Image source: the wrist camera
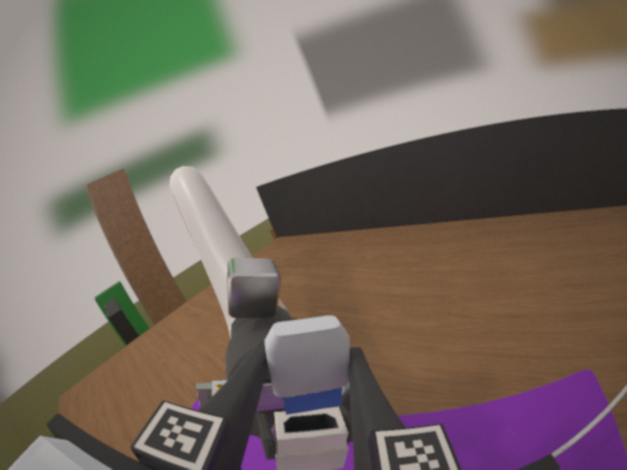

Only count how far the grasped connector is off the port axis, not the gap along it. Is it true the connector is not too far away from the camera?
Yes

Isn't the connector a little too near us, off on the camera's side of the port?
Yes

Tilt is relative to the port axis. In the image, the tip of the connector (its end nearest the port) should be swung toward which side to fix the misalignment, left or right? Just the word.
left

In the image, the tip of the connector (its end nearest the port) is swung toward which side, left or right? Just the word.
right

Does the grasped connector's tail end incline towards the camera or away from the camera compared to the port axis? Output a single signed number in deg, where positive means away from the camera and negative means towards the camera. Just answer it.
-1

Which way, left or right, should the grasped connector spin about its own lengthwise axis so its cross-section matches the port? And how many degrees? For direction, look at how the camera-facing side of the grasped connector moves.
left, 2 degrees

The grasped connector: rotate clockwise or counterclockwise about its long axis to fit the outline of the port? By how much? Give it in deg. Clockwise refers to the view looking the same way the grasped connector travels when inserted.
clockwise, 2 degrees

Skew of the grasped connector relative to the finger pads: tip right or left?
right
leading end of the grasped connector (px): (312, 403)
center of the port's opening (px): (310, 422)
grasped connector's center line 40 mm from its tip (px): (306, 327)
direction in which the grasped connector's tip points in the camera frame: [0.04, 0.98, 0.20]
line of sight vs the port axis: 38 degrees
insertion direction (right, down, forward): [-0.05, 0.98, 0.18]
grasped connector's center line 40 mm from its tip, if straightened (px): (317, 326)
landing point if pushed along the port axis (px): (310, 426)
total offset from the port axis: 2.0 mm
